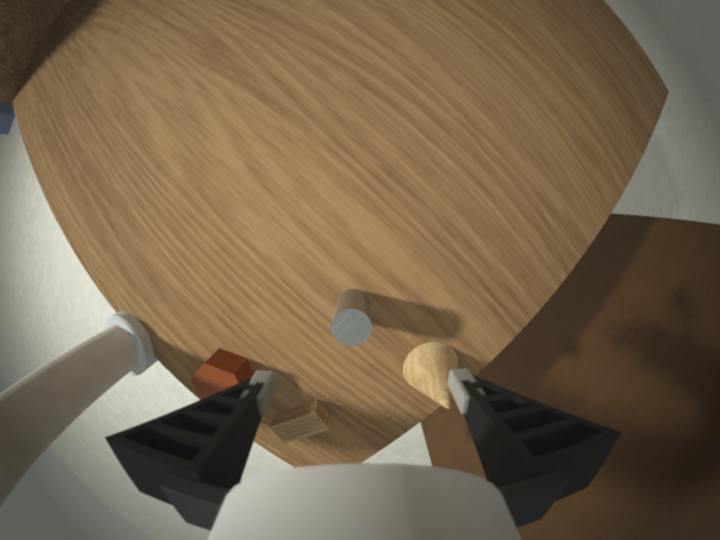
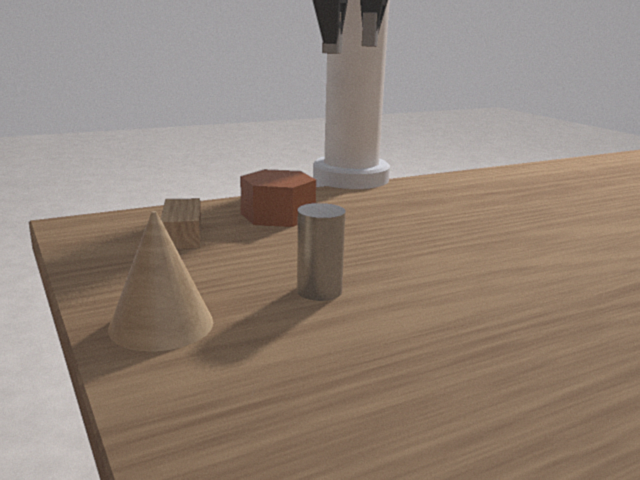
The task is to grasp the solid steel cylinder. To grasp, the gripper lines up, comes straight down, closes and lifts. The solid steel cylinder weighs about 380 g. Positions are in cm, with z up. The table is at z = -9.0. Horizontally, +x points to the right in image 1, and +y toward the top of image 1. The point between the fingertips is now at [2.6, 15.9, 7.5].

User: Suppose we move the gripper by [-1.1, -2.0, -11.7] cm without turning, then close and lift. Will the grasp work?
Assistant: Yes.

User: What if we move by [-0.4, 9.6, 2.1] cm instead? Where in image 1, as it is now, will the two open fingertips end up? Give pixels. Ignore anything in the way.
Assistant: [229, 134] and [472, 129]

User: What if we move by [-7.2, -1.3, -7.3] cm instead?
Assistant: [215, 331] and [312, 336]
